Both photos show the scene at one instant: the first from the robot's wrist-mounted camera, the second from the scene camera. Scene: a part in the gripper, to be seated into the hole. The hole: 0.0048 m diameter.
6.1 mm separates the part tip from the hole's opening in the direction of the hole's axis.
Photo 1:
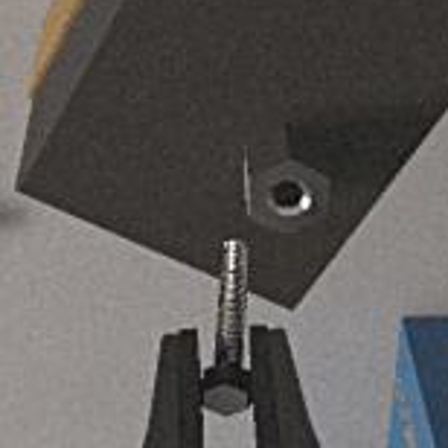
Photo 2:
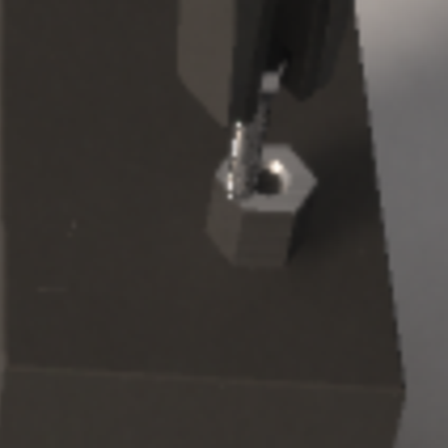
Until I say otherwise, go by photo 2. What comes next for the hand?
Tilt the part's tail end 8° away from the viewer, pivoting on its leading end. Move the part 2.9 mm to the right and 8.6 mm away from the viewer. Then guide it straight in.
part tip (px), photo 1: [236, 248]
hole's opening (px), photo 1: [288, 198]
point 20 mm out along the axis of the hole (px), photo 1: [301, 281]
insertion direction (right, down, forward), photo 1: [0.02, -0.55, 0.83]
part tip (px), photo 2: [240, 188]
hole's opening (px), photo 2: [266, 177]
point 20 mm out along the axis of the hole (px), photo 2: [285, 71]
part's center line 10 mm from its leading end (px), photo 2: [248, 143]
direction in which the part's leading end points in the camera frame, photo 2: [0.01, 0.70, 0.72]
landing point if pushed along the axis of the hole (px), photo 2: [235, 220]
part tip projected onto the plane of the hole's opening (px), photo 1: [234, 224]
